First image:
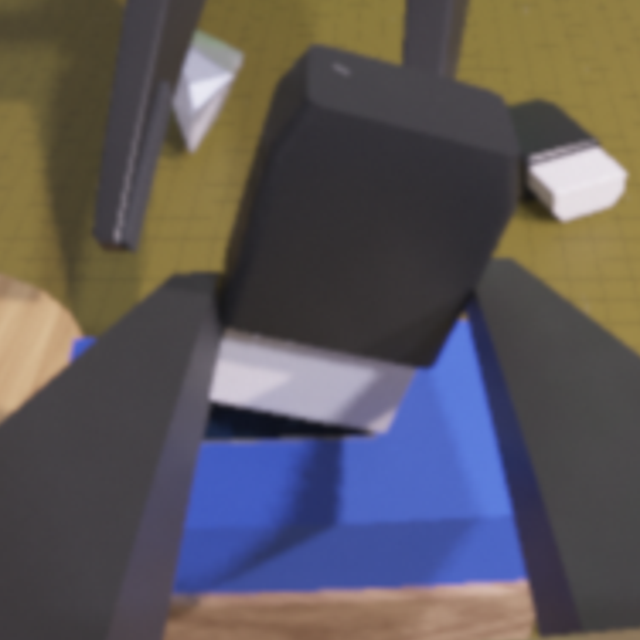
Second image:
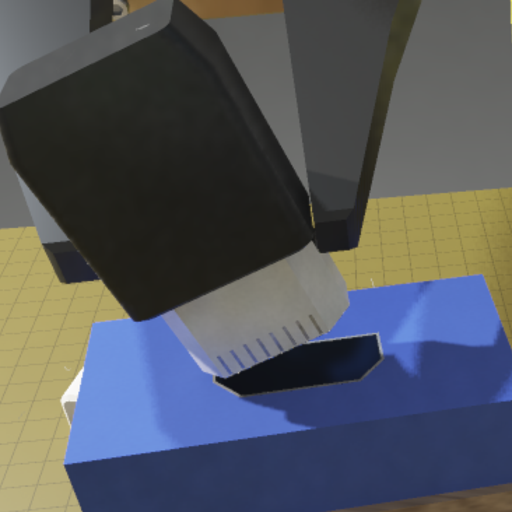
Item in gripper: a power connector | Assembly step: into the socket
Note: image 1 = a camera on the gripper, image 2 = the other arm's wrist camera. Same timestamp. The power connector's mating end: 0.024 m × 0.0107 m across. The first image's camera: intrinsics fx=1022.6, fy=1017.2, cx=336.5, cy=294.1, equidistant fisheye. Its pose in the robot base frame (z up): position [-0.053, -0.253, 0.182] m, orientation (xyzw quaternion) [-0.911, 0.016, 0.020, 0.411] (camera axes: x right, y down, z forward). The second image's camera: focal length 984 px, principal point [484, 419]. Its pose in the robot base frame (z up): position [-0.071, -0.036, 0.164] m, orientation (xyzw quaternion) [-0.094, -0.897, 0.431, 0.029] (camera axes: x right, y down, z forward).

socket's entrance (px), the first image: [281, 408]
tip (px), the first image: [296, 386]
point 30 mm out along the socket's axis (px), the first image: [259, 235]
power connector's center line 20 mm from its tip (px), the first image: [341, 275]
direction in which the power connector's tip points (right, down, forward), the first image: [-0.29, 0.72, 0.63]
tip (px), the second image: [276, 335]
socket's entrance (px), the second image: [299, 365]
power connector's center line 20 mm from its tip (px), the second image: [203, 226]
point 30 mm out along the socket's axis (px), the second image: [265, 179]
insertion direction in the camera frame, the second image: [0.03, 0.78, 0.63]
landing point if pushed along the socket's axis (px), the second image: [281, 364]
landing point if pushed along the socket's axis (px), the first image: [299, 412]
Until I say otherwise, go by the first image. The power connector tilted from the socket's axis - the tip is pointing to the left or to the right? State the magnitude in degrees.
left, 19.6°
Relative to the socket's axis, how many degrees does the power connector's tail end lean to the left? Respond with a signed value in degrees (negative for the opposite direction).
-19.6
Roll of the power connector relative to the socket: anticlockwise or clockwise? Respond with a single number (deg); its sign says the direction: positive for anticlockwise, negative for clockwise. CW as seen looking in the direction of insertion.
0.0
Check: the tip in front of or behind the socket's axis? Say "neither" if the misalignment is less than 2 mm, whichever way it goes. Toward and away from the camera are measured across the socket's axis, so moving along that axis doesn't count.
neither
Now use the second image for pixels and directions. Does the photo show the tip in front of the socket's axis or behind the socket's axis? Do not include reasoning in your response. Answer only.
behind
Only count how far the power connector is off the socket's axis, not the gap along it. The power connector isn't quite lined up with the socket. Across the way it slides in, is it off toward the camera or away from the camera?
away
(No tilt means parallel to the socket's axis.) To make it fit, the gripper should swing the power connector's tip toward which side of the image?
Left
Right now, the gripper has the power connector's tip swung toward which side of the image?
Right
